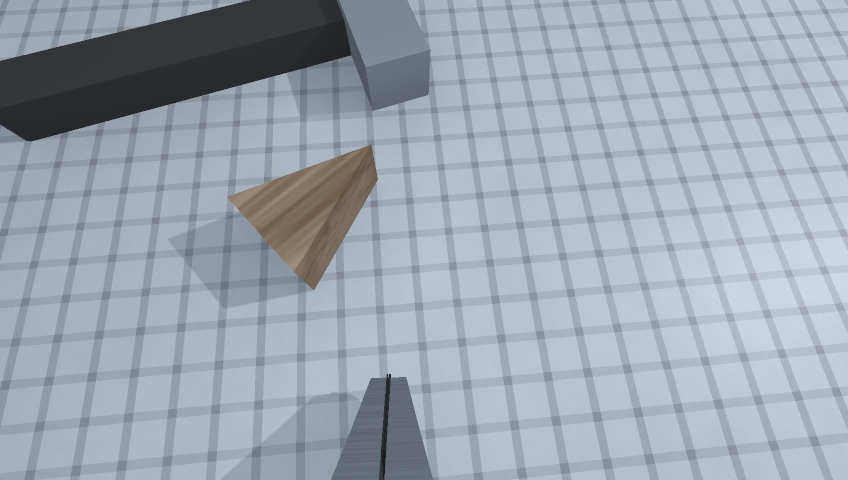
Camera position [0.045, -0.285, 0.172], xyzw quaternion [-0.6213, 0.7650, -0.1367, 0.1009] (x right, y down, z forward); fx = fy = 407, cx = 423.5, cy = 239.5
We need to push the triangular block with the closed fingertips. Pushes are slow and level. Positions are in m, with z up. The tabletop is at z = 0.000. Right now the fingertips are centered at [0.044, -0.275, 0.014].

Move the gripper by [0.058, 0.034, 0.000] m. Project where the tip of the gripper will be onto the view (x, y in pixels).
[279, 260]

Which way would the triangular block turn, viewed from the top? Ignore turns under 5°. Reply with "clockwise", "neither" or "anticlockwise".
clockwise

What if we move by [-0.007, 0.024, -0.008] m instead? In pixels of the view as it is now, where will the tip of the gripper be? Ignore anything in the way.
[331, 425]
